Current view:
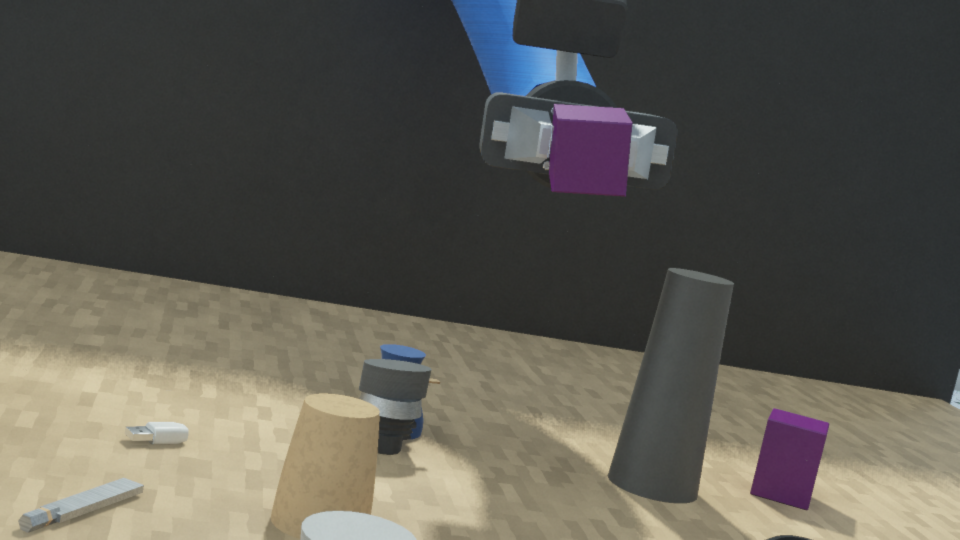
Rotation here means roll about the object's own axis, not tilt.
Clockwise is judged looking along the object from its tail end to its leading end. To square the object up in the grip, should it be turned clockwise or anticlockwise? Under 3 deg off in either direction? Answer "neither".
Anticlockwise
